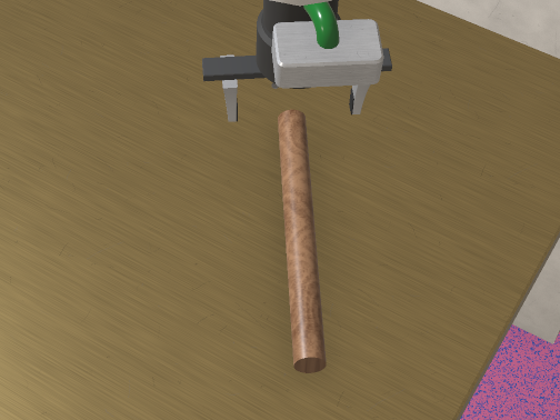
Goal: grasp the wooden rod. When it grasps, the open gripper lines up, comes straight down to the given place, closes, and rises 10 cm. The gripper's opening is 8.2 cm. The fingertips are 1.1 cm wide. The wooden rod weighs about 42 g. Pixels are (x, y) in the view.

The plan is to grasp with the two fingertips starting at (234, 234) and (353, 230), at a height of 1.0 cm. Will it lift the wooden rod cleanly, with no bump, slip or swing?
Yes
